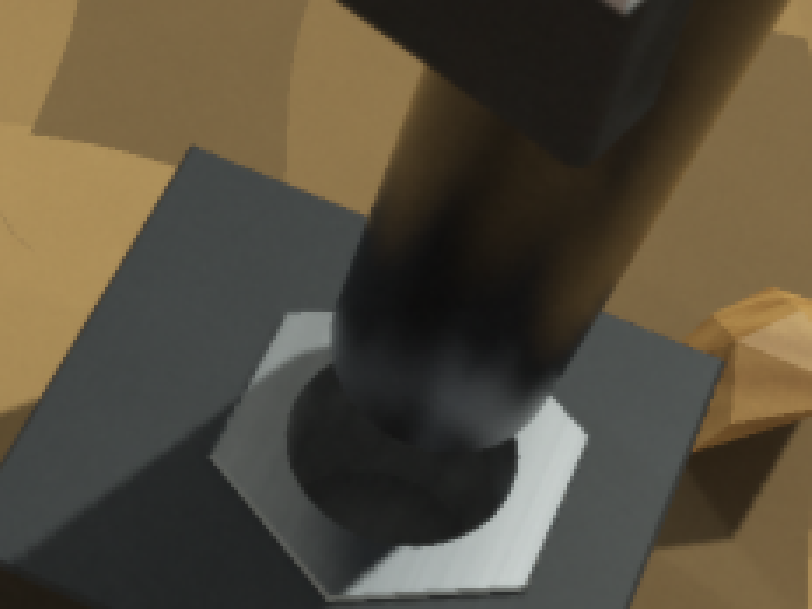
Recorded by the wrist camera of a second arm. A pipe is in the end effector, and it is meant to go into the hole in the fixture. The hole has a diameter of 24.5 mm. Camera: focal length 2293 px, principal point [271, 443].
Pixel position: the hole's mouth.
[402, 444]
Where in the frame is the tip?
[444, 345]
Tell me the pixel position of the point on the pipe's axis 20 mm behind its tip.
[487, 255]
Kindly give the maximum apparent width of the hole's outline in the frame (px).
235 px
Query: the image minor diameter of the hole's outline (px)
195 px
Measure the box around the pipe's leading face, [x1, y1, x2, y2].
[330, 243, 557, 452]
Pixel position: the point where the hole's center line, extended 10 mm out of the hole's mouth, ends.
[417, 391]
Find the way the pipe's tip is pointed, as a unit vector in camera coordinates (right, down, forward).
[-0.13, 0.38, 0.91]
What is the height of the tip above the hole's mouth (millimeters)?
10.6 mm
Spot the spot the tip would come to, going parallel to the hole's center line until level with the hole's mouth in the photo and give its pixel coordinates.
[427, 402]
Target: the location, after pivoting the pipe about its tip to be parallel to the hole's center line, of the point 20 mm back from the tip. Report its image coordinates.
[479, 225]
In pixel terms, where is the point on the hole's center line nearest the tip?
[418, 388]
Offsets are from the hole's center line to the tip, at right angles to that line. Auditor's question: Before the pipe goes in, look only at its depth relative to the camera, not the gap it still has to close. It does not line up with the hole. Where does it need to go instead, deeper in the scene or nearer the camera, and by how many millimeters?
Nearer the camera, 6.0 mm
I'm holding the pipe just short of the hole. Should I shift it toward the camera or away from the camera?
I should shift it toward the camera.
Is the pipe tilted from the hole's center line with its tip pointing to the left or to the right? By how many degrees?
Left, 4°
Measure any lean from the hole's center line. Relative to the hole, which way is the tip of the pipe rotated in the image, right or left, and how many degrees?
Left, 4 degrees
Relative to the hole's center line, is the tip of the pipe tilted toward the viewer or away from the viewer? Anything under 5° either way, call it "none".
Away
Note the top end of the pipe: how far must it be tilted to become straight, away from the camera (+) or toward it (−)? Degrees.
9°
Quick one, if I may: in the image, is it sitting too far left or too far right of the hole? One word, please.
right
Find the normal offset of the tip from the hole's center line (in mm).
6.1 mm
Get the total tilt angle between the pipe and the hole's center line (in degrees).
10°
